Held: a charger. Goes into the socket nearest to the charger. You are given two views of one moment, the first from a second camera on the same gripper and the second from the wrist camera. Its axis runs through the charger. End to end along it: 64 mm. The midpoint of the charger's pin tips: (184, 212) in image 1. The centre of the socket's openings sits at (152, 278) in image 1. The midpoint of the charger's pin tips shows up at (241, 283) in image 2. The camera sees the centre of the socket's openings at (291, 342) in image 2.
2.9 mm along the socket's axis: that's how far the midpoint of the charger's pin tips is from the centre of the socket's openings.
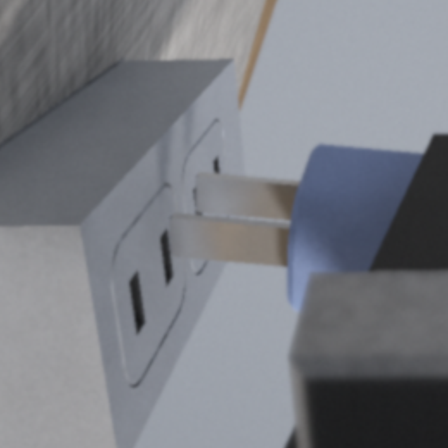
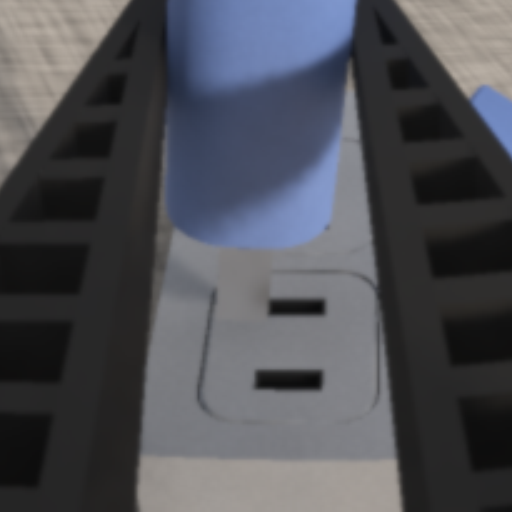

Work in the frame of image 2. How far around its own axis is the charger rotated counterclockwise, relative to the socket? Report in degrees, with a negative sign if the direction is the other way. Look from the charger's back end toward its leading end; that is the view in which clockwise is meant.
4
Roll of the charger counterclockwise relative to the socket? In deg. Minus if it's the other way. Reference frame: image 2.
4
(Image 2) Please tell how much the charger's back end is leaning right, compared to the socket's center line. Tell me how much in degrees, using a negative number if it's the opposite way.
6
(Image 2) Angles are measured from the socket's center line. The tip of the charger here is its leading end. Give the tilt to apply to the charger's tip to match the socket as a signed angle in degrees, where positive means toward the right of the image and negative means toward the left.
+6°
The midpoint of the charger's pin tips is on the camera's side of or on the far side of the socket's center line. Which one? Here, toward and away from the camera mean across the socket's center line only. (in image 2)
far side
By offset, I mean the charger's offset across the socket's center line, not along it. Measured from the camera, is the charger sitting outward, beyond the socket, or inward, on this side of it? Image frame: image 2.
Outward
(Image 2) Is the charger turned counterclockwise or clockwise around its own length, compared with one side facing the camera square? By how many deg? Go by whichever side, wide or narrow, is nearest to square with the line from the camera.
2° counterclockwise
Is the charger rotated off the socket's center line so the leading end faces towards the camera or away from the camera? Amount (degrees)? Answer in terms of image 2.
1° away
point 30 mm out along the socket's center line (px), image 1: (364, 275)
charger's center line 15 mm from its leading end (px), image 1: (285, 221)
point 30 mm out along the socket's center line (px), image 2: (279, 154)
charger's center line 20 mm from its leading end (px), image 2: (249, 163)
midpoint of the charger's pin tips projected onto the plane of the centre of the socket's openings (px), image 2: (243, 299)
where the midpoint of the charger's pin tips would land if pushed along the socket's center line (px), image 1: (164, 212)
